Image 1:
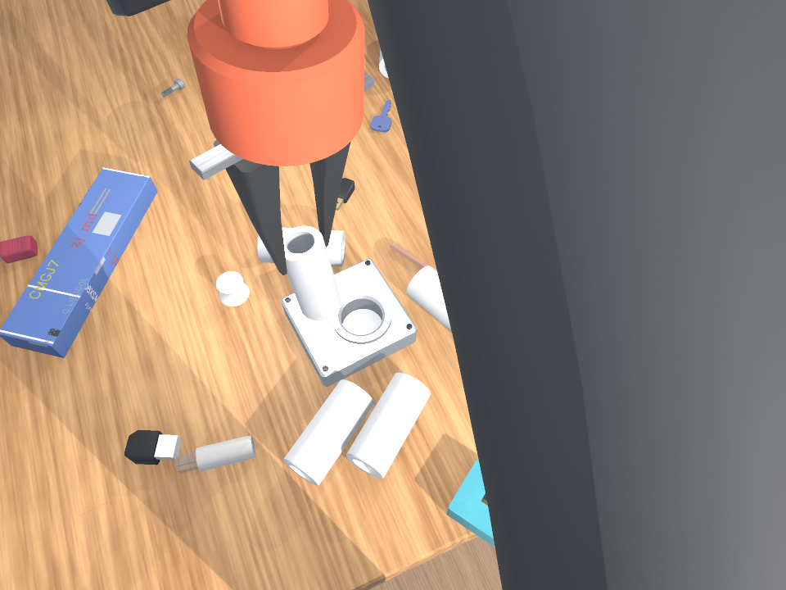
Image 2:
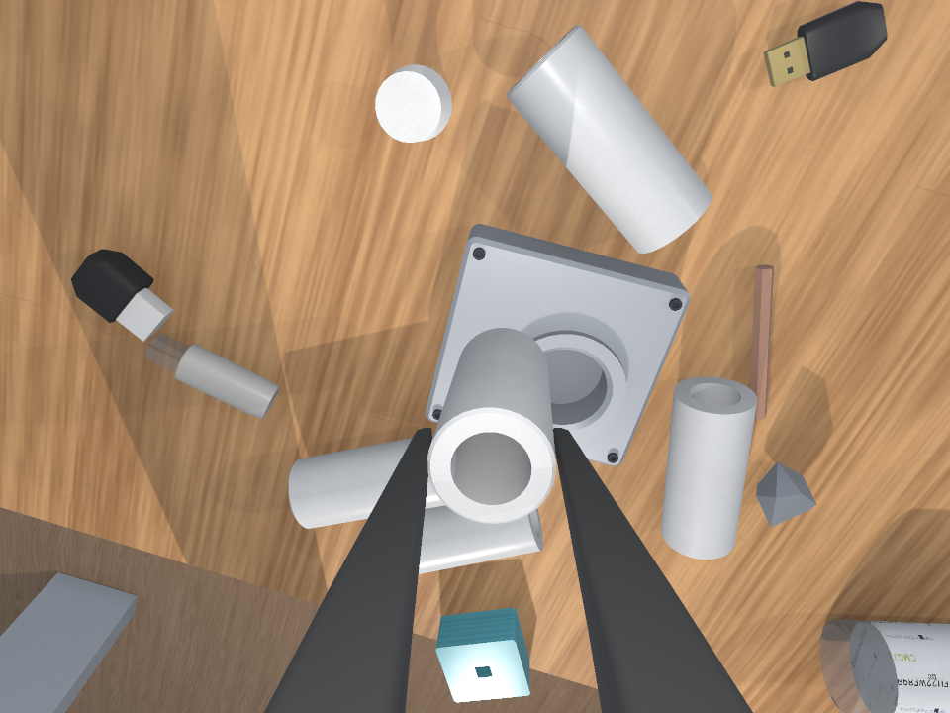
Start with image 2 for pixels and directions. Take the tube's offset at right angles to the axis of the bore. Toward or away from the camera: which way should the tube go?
Away from the camera

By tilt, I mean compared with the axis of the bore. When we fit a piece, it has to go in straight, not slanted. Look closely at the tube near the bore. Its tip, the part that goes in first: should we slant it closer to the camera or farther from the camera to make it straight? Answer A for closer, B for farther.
A

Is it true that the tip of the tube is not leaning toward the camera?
Yes

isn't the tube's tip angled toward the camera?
no

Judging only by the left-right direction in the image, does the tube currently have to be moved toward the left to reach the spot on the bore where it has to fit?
No
